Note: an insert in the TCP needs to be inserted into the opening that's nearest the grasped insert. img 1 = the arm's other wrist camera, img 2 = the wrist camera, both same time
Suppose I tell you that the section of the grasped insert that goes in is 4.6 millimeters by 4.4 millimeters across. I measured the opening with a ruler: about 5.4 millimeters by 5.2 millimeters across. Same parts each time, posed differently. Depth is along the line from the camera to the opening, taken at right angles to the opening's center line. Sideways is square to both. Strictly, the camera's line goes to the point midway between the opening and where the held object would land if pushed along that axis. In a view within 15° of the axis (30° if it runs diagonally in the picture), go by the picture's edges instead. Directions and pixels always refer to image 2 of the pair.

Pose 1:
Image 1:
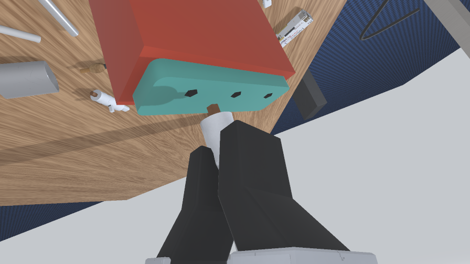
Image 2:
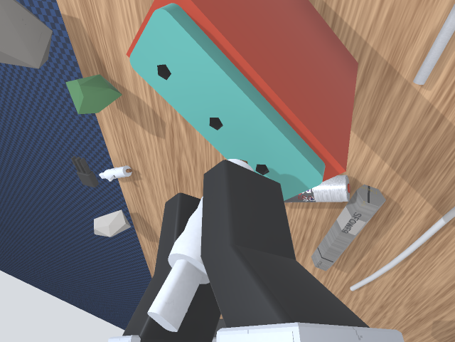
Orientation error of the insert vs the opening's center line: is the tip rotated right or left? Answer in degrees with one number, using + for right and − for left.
-0.5

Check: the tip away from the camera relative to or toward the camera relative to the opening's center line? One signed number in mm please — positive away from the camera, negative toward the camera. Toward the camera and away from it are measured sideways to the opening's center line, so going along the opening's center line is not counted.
-3

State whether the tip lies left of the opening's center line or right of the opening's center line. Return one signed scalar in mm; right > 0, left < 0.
-7

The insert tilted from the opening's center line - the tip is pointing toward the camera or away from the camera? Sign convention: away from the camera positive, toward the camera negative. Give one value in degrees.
1.4
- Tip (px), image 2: x=243, y=164
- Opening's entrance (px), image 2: x=262, y=169
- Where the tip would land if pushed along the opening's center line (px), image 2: x=248, y=154
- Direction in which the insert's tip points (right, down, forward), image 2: [0.36, -0.62, 0.70]

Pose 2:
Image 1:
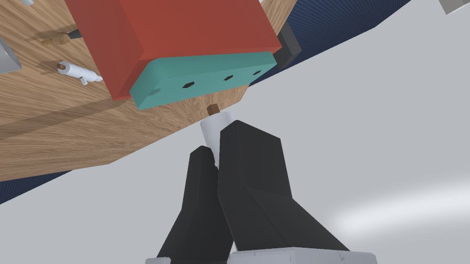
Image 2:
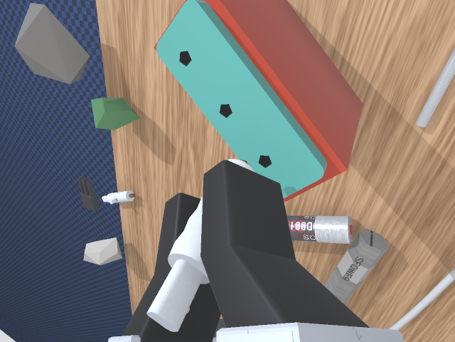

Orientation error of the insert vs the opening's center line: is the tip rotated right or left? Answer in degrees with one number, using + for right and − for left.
-11.3

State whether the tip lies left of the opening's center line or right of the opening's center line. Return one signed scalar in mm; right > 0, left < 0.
-5

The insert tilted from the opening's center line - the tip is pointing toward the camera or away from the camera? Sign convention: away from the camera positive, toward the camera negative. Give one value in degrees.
-7.4
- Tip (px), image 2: x=243, y=164
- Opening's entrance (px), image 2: x=264, y=161
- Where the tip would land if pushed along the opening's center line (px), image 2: x=254, y=153
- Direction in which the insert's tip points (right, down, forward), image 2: [0.36, -0.62, 0.70]

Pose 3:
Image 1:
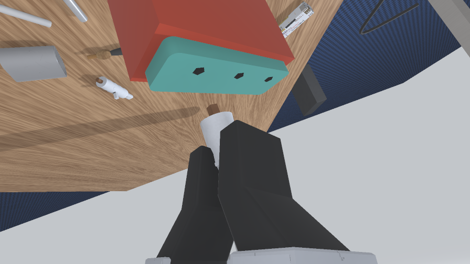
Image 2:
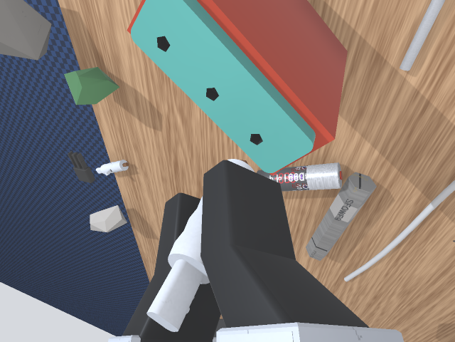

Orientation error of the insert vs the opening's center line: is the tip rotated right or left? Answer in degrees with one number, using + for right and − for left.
0.0

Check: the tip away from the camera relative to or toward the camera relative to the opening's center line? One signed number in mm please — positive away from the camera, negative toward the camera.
0

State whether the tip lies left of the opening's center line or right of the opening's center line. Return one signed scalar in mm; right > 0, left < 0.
0

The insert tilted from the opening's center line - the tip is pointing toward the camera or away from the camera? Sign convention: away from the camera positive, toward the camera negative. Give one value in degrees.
0.0
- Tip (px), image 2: x=243, y=164
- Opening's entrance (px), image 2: x=256, y=139
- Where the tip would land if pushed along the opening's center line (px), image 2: x=256, y=139
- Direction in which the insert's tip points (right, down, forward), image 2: [0.36, -0.62, 0.70]
